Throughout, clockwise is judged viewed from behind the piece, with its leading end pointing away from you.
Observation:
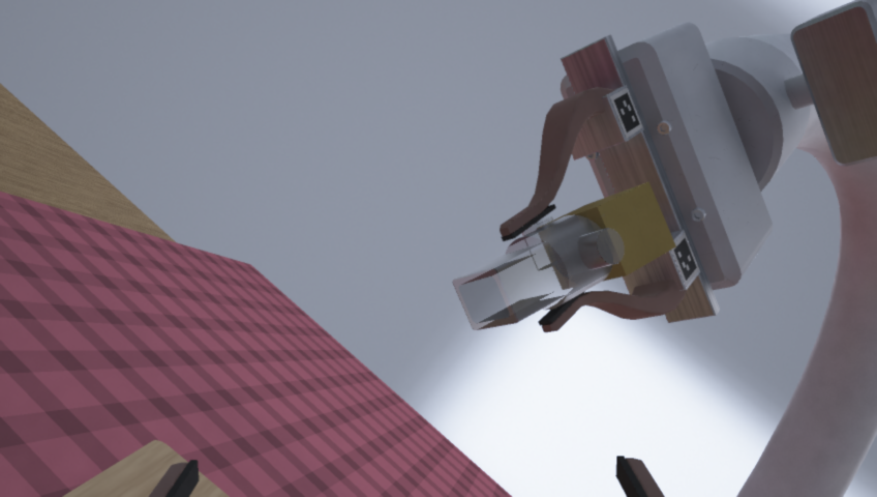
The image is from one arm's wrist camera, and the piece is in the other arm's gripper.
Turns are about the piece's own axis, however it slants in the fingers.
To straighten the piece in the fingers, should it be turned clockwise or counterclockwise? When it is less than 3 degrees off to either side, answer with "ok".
Counterclockwise
